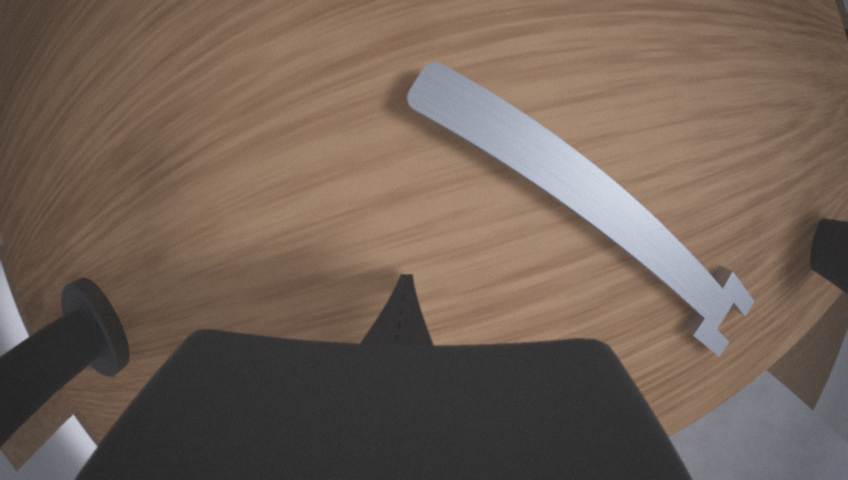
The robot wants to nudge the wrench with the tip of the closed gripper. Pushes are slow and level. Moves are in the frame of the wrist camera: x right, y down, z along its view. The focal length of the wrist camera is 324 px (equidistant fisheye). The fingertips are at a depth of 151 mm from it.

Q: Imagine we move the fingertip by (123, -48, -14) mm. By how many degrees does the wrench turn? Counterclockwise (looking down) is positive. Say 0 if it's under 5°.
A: -18

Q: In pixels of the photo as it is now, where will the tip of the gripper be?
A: (648, 187)

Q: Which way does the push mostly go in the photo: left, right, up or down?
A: right

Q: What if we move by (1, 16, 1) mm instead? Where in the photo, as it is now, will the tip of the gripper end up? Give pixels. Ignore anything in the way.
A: (410, 314)
